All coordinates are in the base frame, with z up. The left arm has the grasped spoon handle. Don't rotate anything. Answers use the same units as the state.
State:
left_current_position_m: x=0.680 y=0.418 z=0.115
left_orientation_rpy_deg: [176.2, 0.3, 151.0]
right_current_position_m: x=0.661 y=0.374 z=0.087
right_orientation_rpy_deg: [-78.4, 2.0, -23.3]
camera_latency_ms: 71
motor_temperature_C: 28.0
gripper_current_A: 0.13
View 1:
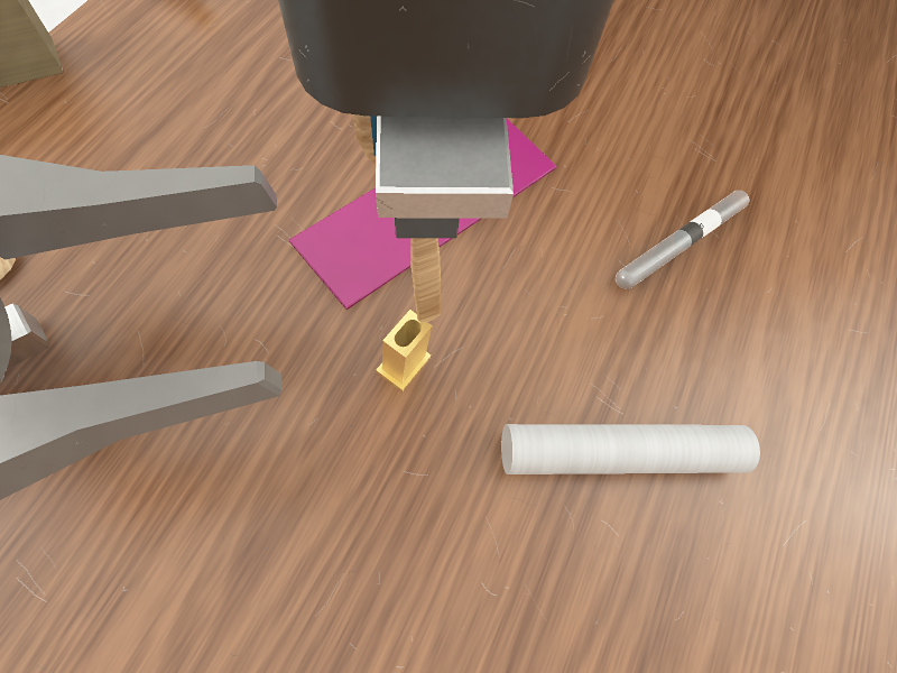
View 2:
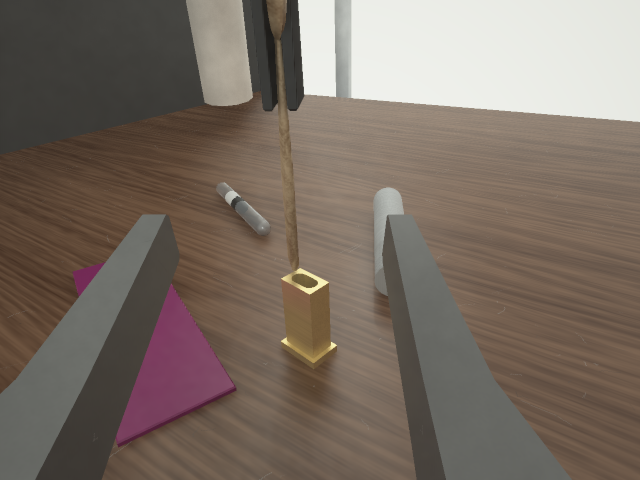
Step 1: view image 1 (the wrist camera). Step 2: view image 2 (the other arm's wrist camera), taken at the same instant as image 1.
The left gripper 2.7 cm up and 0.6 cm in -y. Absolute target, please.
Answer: x=0.680 y=0.412 z=0.142
